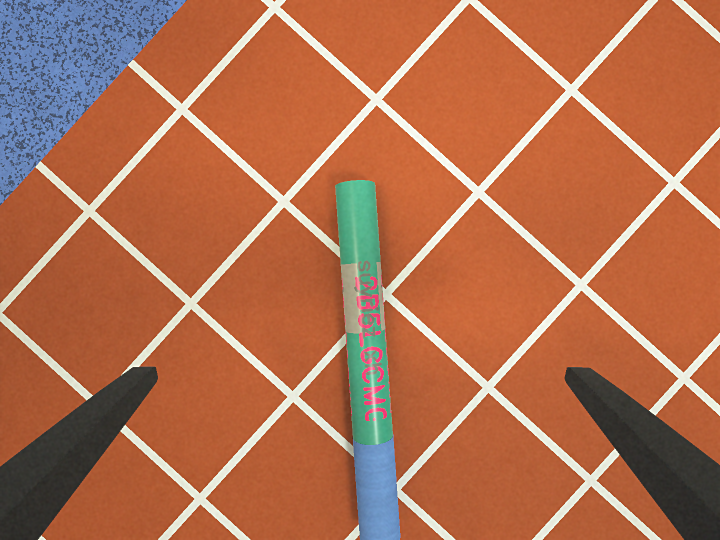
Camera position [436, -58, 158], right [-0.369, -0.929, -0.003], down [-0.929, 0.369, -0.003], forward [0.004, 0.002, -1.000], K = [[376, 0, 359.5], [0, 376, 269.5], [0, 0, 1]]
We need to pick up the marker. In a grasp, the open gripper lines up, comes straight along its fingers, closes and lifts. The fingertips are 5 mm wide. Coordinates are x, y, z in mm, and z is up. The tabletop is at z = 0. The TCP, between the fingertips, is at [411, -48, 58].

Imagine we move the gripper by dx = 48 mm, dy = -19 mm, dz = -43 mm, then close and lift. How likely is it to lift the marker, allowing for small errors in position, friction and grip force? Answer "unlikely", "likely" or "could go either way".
unlikely

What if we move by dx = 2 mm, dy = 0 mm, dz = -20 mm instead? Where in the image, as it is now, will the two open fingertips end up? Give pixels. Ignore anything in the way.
[189, 349] and [528, 349]

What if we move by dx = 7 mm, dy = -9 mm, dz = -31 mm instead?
[222, 320] and [533, 320]

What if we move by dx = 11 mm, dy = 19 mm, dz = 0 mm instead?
[74, 358] and [482, 359]

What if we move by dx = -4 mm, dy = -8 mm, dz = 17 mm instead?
[155, 399] and [648, 400]

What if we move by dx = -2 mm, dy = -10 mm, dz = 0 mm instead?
[195, 364] and [604, 365]

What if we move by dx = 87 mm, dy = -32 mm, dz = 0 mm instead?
[150, 24] and [557, 23]
